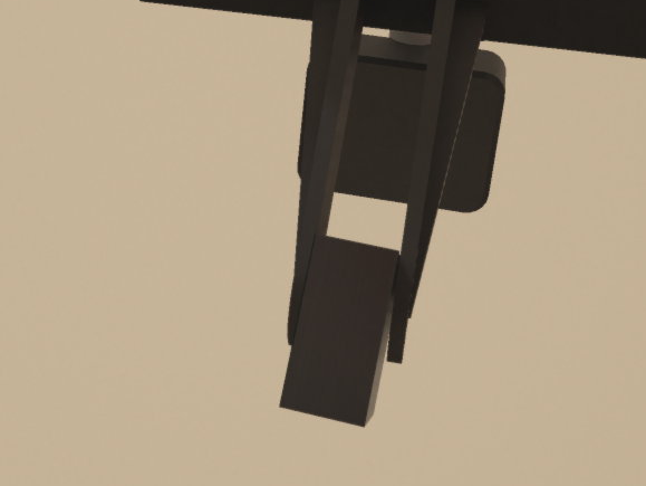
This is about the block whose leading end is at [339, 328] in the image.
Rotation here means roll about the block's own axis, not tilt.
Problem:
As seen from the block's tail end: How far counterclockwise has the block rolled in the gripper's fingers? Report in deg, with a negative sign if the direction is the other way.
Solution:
3
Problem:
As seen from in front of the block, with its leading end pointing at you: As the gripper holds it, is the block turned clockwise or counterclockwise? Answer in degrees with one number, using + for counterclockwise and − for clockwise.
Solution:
-3
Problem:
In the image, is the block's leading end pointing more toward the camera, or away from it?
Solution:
toward
